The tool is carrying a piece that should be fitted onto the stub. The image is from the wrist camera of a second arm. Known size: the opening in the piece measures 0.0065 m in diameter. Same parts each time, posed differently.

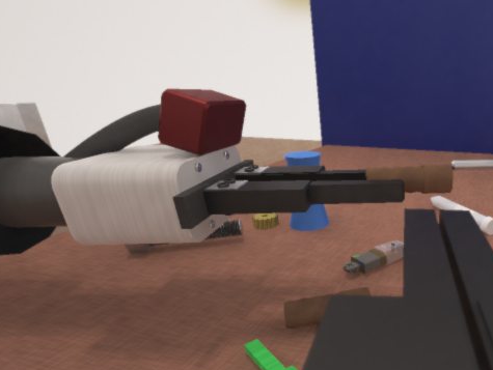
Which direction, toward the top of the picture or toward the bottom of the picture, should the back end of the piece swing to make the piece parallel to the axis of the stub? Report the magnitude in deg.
0 deg
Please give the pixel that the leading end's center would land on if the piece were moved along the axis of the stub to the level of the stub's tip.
(450, 178)

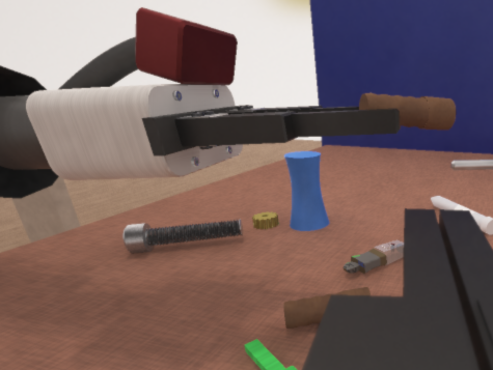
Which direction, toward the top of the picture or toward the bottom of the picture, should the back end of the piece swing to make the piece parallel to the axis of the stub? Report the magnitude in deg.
down, 2 deg
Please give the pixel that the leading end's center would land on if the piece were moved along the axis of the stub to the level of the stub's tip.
(453, 114)

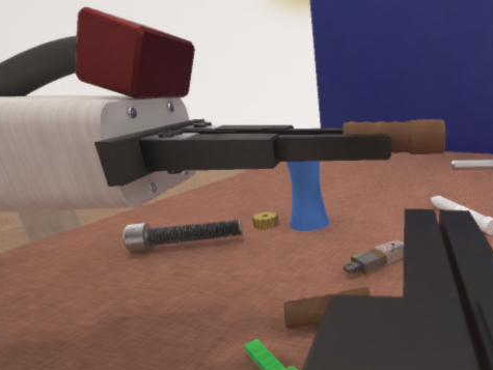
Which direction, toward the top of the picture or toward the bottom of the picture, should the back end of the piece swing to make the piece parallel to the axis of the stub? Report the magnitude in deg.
0 deg
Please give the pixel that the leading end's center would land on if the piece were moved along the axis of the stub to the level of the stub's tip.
(463, 136)

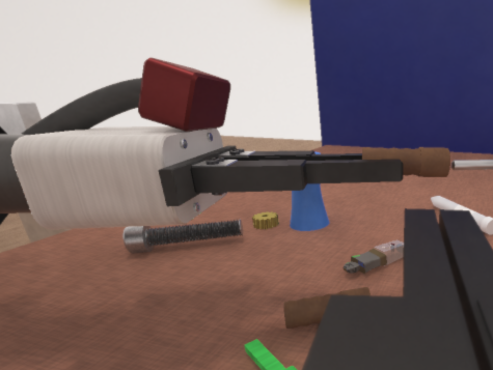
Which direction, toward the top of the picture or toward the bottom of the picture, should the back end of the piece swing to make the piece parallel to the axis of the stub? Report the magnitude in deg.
down, 2 deg
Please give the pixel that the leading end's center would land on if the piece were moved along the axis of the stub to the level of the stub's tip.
(451, 162)

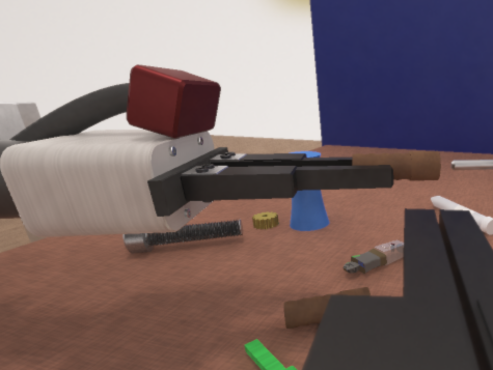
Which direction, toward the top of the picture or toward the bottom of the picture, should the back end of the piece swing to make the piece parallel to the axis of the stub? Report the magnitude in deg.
0 deg
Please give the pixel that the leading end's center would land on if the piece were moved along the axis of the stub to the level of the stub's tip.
(451, 165)

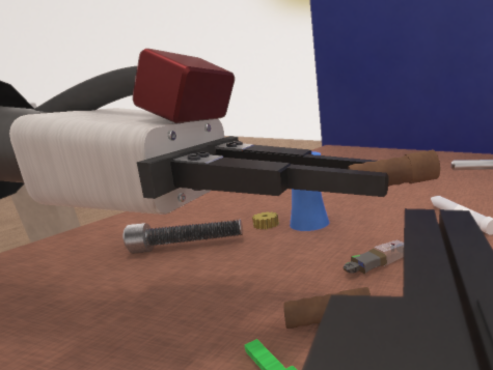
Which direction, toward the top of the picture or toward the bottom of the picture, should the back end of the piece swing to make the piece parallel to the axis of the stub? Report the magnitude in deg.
up, 8 deg
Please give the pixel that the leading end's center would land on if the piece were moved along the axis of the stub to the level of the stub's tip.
(451, 164)

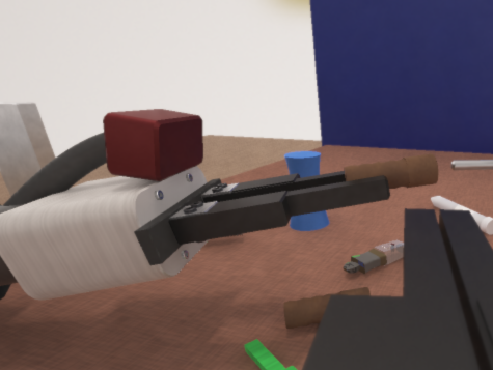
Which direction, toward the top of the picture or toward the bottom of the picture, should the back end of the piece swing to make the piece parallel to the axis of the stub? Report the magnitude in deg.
up, 6 deg
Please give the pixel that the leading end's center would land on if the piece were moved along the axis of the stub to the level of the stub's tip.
(454, 168)

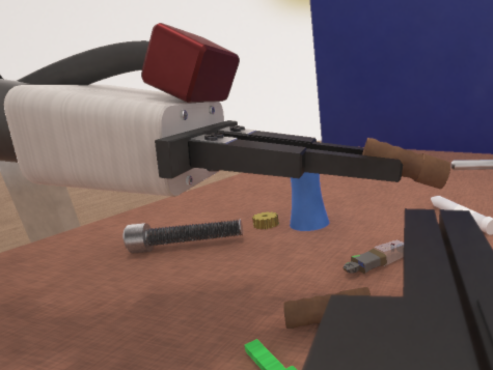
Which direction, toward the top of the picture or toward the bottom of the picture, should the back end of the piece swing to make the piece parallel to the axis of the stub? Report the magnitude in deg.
down, 18 deg
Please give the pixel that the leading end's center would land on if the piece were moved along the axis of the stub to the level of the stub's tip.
(450, 175)
